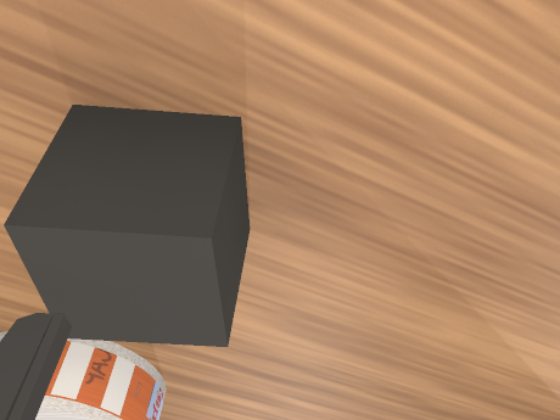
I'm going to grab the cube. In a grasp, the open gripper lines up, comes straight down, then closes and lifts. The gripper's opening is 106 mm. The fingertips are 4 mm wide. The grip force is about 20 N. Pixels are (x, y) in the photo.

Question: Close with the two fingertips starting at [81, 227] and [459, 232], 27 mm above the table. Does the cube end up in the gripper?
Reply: No.
